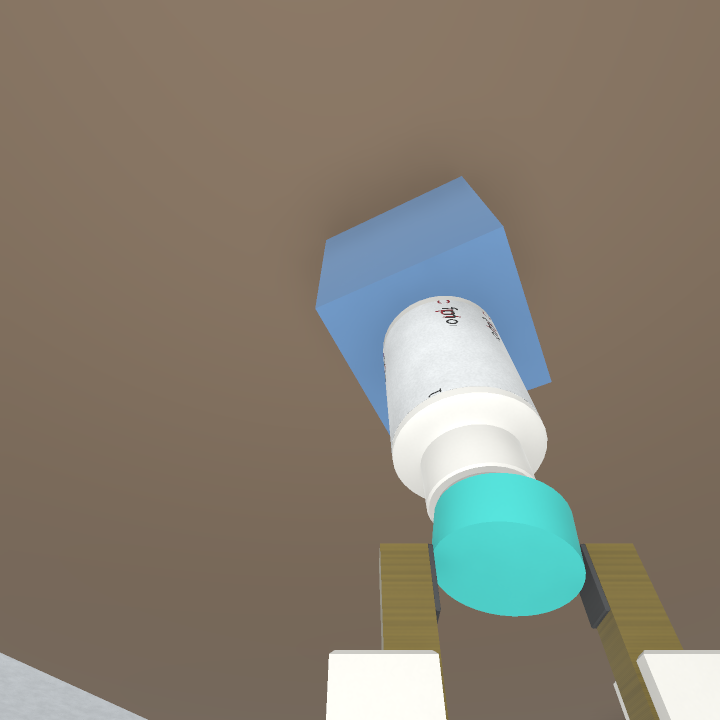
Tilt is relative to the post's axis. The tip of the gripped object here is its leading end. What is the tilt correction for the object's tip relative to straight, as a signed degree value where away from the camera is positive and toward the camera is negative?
-5°
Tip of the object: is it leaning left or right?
Right.
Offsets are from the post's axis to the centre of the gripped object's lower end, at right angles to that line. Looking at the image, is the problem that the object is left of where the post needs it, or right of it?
It's right of it.
